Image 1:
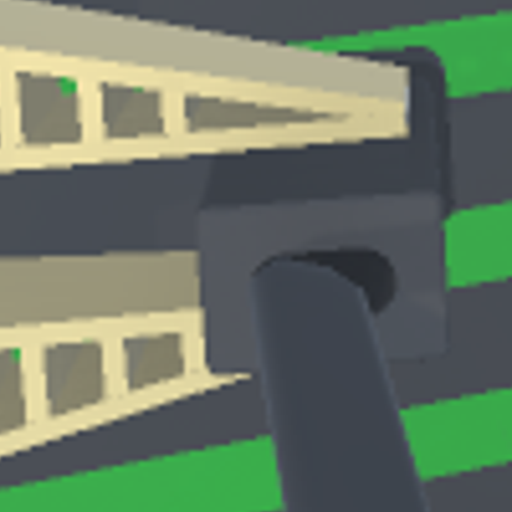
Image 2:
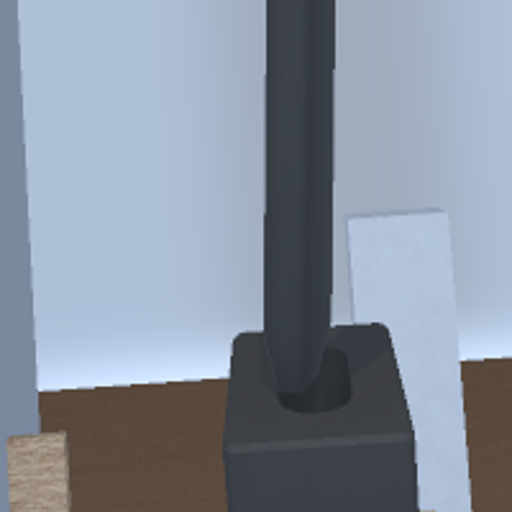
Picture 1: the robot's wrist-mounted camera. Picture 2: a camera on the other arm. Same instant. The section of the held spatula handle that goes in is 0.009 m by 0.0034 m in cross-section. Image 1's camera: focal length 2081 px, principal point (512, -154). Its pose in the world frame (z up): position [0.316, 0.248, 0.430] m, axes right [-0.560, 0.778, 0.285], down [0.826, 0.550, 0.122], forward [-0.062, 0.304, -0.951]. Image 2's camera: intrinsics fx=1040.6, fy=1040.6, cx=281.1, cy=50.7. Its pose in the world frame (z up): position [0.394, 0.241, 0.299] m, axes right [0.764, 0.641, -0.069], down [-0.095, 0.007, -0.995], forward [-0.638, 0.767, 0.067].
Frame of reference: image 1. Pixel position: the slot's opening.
(323, 286)

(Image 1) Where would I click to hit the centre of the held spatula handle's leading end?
(301, 274)

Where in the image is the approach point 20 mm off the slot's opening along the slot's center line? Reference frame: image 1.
(316, 390)

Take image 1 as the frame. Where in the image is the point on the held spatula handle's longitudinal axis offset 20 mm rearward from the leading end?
(330, 397)

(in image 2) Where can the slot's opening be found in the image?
(313, 376)

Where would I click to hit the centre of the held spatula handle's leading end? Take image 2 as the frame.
(298, 380)

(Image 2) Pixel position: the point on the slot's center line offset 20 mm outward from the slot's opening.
(295, 122)

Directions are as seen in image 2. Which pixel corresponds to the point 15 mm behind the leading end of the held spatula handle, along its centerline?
(300, 182)

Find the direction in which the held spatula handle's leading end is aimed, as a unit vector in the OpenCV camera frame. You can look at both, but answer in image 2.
[-0.01, 1.00, 0.03]

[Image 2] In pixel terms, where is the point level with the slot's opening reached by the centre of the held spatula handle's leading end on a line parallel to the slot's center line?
(298, 387)

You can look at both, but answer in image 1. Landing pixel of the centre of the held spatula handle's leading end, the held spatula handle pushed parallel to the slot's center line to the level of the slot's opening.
(302, 272)

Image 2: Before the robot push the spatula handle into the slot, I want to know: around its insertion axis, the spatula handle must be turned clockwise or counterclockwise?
Counterclockwise

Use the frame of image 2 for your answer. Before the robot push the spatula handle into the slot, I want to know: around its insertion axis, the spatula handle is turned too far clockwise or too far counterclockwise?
Too far clockwise

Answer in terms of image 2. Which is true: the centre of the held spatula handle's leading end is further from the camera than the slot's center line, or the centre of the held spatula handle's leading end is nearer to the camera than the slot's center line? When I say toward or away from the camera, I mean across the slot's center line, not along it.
nearer

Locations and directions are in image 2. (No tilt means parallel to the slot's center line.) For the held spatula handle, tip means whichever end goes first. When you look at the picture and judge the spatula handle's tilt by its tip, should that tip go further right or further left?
The tip should go further right.

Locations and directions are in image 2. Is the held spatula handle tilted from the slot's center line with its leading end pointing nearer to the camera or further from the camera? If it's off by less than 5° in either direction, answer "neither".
nearer

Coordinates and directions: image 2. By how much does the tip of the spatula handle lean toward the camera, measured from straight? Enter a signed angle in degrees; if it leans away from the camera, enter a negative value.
7°

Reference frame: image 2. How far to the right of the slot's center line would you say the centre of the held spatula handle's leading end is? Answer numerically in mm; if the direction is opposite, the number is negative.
-1.2

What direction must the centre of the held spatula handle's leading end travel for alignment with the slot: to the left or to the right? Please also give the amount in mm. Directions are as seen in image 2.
right, 1.2 mm

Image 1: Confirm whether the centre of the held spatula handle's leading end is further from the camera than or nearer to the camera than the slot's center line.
nearer

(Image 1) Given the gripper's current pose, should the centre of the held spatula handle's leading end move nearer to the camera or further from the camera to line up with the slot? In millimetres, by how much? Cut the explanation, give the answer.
further, 0.9 mm
